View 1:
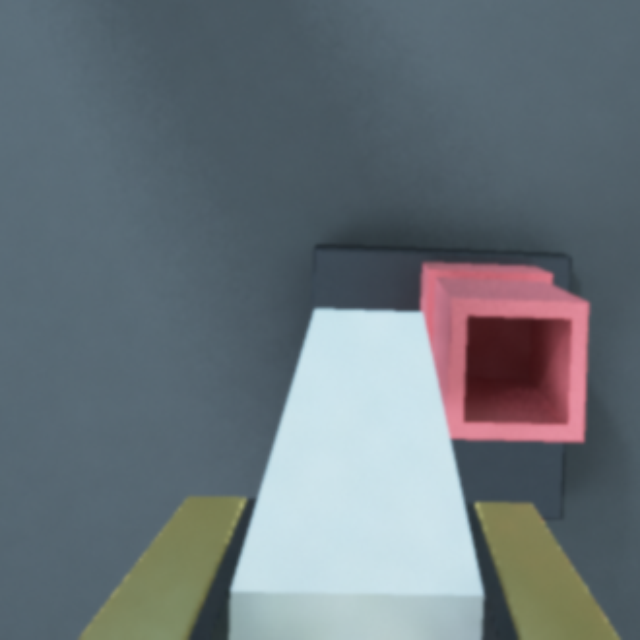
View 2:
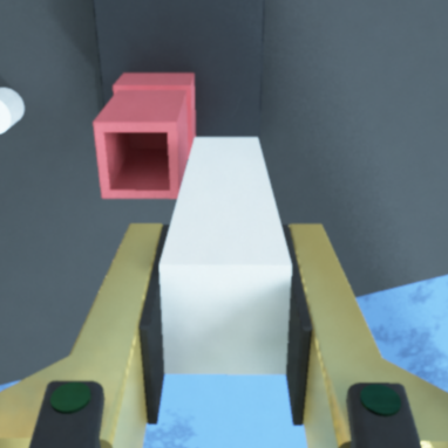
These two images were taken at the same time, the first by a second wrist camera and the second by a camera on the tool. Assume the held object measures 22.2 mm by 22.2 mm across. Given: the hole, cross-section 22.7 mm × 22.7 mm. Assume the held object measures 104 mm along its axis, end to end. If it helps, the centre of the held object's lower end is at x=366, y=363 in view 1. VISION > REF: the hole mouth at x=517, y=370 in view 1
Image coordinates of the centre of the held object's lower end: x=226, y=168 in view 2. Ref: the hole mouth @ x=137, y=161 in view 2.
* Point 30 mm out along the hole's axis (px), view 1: x=545, y=403
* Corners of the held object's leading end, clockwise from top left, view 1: x=315, y=309, x=422, y=312, x=417, y=416, x=311, y=414
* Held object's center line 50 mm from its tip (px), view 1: x=362, y=462
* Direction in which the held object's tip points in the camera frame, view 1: [-0.05, -0.08, 1.00]
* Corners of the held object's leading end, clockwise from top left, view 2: x=194, y=137, x=257, y=137, x=256, y=197, x=195, y=197
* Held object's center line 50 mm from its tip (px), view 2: x=225, y=215
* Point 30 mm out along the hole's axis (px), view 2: x=123, y=195
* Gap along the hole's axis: 3.2 mm
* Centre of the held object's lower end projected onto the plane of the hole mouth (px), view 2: x=226, y=165
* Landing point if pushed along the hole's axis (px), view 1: x=366, y=360
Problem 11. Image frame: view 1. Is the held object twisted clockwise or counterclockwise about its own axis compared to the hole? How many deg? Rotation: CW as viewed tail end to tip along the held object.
0°
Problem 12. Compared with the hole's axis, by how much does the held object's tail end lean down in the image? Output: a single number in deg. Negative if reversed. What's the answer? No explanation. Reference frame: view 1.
6
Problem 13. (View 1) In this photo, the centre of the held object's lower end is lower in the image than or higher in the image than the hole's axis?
Higher
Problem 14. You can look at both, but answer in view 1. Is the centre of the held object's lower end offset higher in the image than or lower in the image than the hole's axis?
Higher
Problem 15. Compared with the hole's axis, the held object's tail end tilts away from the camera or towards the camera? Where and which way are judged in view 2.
Towards
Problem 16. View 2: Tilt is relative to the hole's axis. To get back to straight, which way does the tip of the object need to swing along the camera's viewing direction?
Toward the camera
